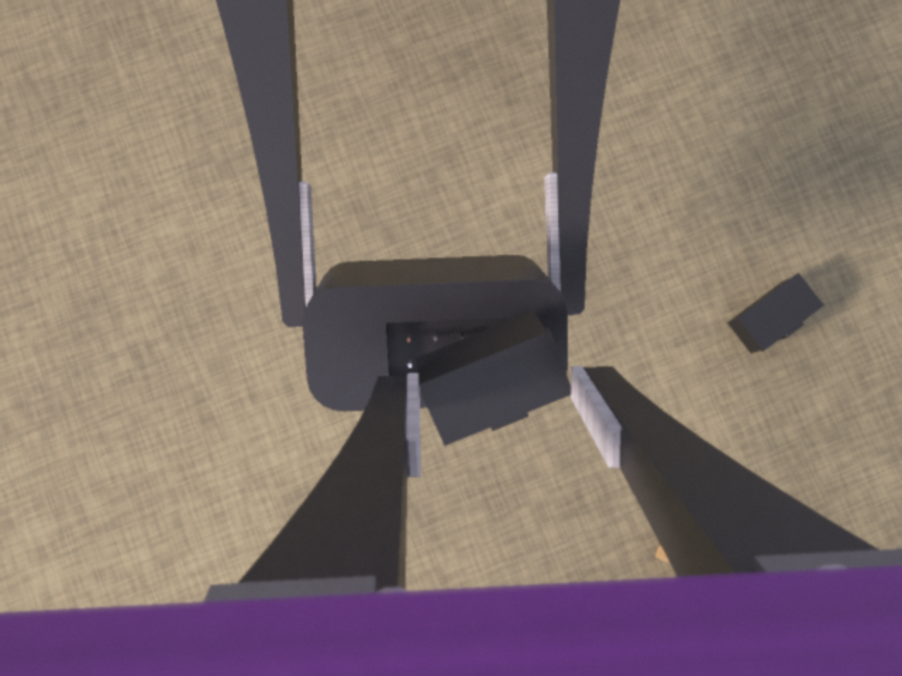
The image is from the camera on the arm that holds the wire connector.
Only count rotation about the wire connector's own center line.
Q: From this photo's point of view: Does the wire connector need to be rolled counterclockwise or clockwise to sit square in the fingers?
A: Clockwise
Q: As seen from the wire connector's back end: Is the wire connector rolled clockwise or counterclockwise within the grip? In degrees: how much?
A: Counterclockwise, 20°
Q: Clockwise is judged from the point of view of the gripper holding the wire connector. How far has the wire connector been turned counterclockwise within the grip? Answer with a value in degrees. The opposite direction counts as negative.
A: 20
